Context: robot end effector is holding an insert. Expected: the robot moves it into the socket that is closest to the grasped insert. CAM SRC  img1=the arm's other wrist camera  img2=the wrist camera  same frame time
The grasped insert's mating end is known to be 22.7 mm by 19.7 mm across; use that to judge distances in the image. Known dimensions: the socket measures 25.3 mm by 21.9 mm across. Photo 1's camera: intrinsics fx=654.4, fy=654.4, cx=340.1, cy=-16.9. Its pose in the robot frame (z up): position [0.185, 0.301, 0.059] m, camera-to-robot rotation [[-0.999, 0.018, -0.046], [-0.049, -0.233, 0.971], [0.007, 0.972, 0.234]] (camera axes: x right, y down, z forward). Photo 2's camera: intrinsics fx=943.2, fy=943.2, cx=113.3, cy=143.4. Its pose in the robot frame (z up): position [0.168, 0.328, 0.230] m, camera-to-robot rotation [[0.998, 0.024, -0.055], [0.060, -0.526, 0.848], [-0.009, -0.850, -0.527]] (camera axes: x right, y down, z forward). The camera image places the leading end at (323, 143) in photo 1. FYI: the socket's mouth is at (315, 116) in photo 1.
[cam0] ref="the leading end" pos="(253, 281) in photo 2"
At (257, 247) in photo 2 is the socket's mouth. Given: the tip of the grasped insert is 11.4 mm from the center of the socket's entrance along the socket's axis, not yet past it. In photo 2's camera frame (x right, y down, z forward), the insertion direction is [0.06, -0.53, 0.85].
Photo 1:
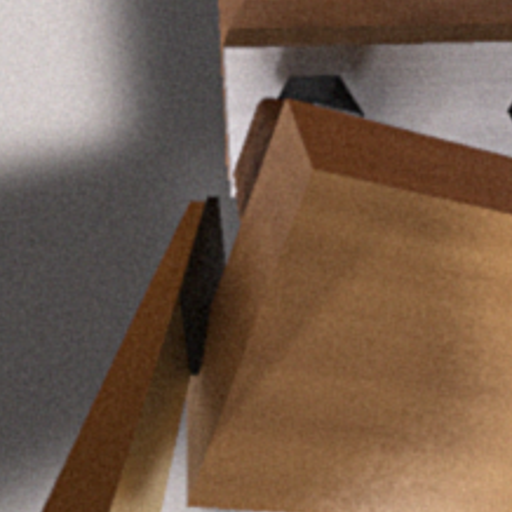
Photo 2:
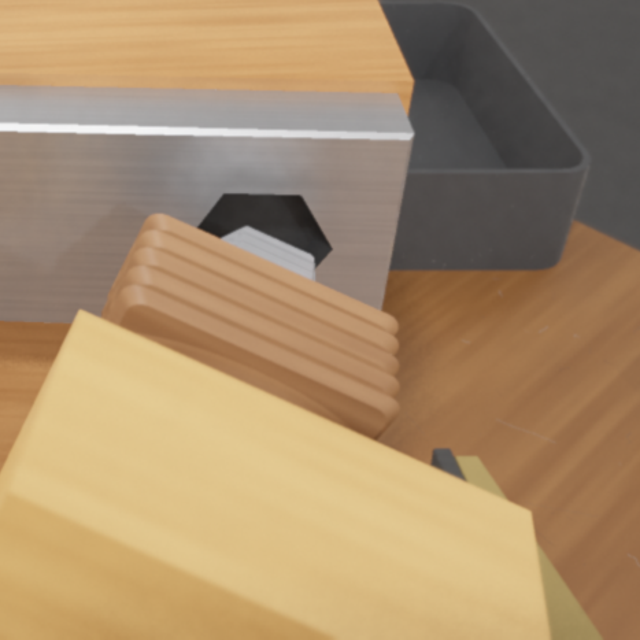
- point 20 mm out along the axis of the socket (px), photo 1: (316, 154)
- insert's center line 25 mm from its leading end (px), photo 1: (347, 199)
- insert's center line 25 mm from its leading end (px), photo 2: (232, 398)
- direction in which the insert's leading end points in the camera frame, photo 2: [0.23, -0.52, 0.82]
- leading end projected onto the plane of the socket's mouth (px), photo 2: (248, 237)
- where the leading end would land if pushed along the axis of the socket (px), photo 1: (322, 123)
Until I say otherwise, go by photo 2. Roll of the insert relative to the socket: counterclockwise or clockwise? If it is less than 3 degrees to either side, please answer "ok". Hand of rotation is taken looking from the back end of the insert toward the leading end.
clockwise
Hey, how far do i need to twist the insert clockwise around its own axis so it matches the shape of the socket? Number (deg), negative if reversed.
-21
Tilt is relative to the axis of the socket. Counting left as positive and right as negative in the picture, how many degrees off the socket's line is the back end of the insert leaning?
10°
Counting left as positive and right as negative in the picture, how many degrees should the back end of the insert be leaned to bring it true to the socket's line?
-10°
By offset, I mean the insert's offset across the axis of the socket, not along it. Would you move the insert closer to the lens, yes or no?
No
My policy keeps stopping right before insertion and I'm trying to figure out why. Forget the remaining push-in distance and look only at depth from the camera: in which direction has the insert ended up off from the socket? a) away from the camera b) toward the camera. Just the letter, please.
b
